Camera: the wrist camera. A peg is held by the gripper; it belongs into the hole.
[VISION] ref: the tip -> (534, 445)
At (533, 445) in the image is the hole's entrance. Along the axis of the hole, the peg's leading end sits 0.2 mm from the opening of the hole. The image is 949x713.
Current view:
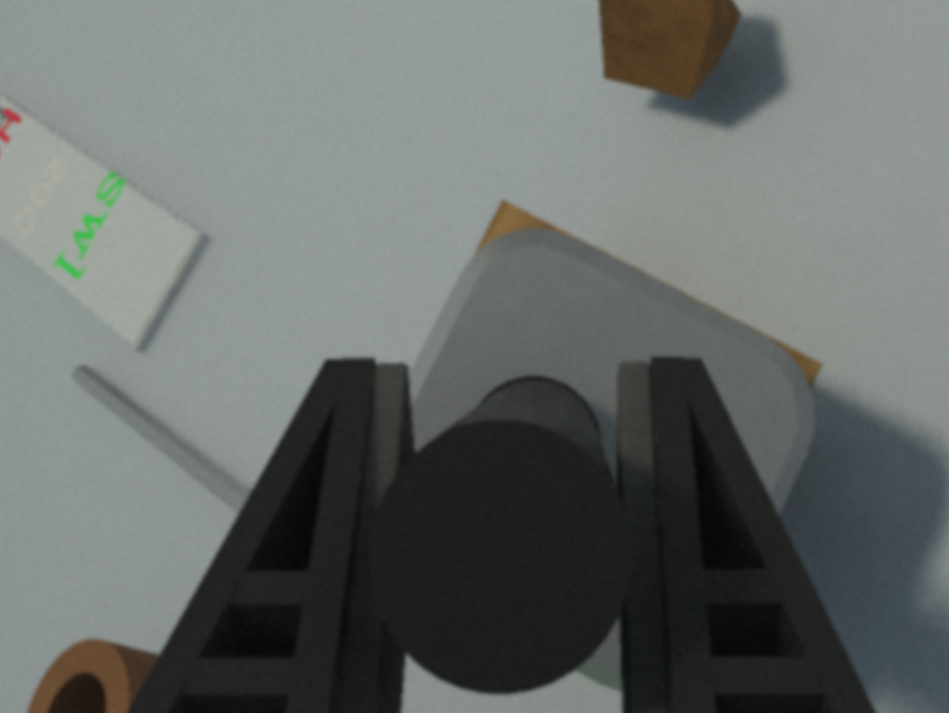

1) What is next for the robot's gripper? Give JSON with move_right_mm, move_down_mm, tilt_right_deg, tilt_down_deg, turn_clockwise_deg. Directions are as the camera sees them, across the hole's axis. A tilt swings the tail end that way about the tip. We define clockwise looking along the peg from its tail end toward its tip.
{"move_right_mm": -0.1, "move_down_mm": 0.0, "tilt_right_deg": 0, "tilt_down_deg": 0, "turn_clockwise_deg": 0}
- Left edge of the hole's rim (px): (465, 445)
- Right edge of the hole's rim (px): (601, 445)
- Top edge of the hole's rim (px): (533, 375)
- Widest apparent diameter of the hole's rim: 141 px
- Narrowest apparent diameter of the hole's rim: 135 px
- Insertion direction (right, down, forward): [0.01, 0.20, 0.98]
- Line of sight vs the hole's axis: 3 deg
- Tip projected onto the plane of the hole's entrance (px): (534, 445)
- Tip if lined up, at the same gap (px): (533, 445)
